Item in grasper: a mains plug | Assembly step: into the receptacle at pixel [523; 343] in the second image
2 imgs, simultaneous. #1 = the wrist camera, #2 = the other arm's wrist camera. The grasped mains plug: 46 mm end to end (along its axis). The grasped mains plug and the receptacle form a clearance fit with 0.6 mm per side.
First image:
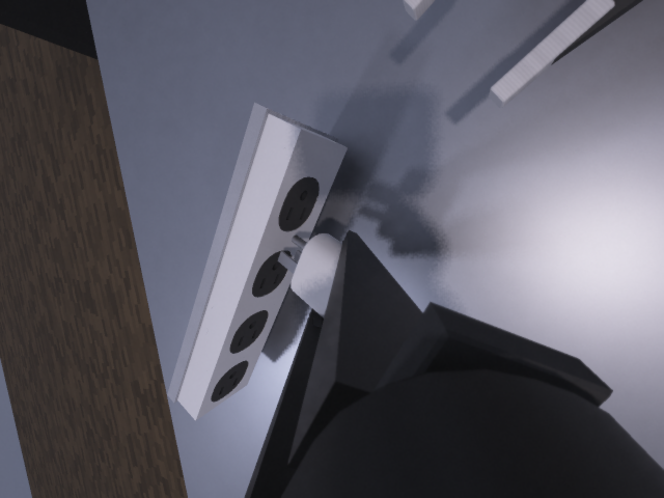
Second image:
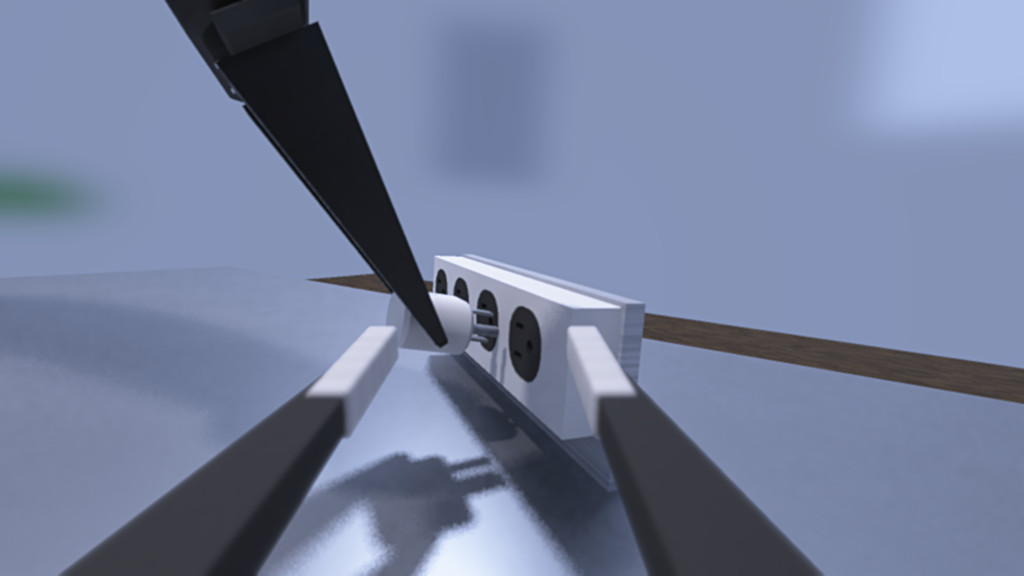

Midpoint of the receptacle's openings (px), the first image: [299, 205]
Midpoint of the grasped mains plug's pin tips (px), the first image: [290, 247]
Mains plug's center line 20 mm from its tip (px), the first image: [314, 265]
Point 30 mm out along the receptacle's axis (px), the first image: [342, 231]
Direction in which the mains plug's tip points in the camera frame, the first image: [-0.70, -0.50, 0.51]
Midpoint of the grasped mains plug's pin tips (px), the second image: [492, 329]
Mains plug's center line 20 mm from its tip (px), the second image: [452, 323]
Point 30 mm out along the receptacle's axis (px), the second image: [455, 346]
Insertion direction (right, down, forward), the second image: [0.92, 0.01, 0.38]
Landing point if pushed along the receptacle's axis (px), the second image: [502, 329]
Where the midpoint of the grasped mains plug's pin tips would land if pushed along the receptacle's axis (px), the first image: [284, 242]

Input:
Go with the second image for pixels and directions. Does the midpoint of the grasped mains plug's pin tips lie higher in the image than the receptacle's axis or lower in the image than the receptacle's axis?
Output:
Higher

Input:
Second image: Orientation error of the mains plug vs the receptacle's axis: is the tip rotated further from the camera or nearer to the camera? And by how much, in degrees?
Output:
4 degrees further

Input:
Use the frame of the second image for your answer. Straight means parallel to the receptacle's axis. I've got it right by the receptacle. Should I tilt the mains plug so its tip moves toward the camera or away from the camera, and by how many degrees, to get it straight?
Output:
Tip toward the camera, 4°

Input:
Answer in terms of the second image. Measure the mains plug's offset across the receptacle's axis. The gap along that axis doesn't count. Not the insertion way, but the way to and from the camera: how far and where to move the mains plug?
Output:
23 mm closer to the camera

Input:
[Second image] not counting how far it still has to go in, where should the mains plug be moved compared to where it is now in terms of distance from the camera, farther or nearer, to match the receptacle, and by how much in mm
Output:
nearer, 23 mm

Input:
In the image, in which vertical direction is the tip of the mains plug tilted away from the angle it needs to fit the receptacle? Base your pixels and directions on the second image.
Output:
Down

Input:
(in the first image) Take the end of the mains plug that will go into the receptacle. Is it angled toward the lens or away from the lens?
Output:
Away from the lens
